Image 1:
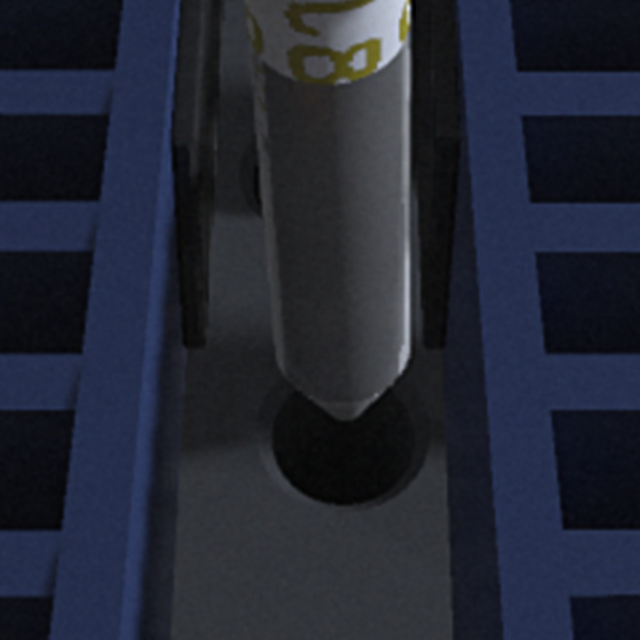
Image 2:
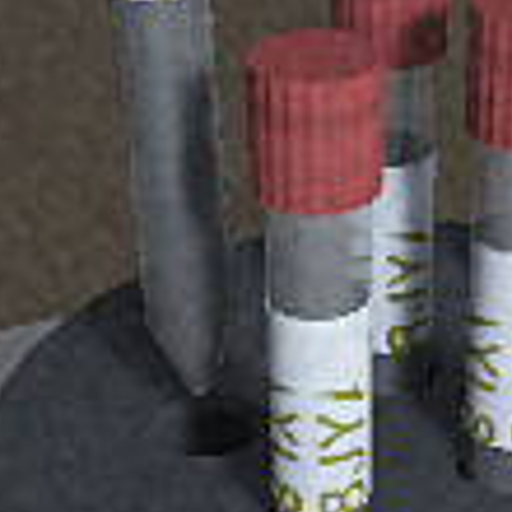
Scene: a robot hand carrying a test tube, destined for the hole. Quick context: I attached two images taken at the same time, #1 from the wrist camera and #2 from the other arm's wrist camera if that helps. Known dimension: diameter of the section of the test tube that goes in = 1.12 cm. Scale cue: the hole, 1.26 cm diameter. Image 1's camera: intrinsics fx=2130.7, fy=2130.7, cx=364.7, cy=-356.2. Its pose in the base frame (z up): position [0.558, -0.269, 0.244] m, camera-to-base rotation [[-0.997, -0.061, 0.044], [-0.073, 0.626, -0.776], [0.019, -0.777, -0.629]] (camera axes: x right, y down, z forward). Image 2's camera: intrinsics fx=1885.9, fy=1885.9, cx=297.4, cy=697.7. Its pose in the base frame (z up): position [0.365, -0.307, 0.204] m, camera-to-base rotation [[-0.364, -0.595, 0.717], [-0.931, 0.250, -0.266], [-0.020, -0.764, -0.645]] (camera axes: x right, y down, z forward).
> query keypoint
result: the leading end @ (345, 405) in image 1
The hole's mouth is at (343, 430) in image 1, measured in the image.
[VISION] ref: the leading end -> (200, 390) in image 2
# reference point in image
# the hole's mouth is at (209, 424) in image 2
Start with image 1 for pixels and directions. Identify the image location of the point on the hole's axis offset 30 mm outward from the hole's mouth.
(348, 219)

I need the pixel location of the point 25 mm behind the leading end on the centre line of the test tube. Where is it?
(337, 234)

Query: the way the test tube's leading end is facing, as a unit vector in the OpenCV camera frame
[0.02, 0.76, 0.65]

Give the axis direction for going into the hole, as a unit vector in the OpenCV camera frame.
[-0.02, 0.78, 0.63]

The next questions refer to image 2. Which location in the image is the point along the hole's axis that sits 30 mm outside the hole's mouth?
(196, 207)

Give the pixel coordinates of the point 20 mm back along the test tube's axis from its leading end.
(184, 243)

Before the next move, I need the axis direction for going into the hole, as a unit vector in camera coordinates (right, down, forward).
[0.02, 0.76, 0.64]

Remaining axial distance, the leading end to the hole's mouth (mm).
5.4 mm

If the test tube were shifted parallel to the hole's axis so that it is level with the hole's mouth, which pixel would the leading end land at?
(202, 426)

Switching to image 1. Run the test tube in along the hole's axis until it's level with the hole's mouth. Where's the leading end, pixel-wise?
(344, 440)

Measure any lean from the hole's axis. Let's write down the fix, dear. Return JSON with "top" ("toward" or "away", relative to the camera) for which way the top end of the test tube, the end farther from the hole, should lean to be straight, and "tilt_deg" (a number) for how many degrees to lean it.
{"top": "away", "tilt_deg": 1.7}

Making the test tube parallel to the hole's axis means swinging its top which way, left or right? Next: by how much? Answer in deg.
2.0° right

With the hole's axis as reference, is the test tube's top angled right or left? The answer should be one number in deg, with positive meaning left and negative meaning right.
+2.0
